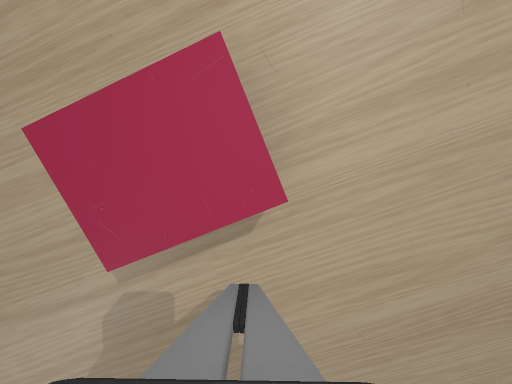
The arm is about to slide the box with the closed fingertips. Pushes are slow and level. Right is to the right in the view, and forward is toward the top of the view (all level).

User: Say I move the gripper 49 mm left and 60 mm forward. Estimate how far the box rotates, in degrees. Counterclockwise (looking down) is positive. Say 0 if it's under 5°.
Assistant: -30

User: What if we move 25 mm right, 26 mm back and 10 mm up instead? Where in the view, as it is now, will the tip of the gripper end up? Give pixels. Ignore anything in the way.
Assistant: [292, 345]

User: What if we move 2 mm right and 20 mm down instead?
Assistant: [249, 267]

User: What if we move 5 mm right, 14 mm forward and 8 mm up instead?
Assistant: [253, 271]
